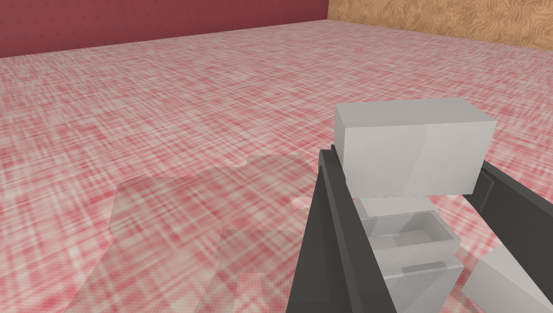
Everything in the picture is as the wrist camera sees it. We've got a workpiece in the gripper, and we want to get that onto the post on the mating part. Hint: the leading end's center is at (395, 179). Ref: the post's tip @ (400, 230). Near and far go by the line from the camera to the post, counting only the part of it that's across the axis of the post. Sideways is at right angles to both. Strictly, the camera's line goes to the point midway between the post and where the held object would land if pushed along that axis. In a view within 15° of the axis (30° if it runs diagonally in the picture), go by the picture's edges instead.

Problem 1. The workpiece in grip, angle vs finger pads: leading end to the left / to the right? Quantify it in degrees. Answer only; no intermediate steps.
4 degrees right
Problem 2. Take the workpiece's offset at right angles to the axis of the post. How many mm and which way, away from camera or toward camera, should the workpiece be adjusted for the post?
8 mm toward the camera.
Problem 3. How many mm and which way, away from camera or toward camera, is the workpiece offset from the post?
8 mm away from the camera.
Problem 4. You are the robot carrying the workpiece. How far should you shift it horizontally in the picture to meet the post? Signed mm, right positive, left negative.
+6 mm
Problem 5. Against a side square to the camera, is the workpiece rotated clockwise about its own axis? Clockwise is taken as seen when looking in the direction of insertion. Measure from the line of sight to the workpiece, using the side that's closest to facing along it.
No
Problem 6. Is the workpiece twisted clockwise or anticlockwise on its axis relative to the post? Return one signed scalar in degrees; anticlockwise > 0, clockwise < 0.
-12
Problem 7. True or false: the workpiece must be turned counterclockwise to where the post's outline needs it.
True
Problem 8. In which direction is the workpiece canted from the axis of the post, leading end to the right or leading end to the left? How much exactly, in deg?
5 degrees right
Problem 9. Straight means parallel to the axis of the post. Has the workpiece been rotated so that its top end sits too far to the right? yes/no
no
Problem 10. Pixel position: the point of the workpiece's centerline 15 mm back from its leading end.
(402, 139)
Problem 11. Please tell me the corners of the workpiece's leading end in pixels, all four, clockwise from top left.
(332, 166), (442, 162), (471, 194), (341, 199)
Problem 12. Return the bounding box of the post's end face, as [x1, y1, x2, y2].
[342, 209, 462, 254]
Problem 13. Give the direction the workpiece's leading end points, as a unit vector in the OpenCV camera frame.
[0.06, 0.86, 0.50]
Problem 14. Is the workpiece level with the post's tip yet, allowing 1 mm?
No
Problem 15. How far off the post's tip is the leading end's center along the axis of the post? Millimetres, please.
13 mm
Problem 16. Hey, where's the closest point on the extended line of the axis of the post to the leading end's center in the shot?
(411, 199)
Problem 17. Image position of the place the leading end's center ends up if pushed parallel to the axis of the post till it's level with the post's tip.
(386, 209)
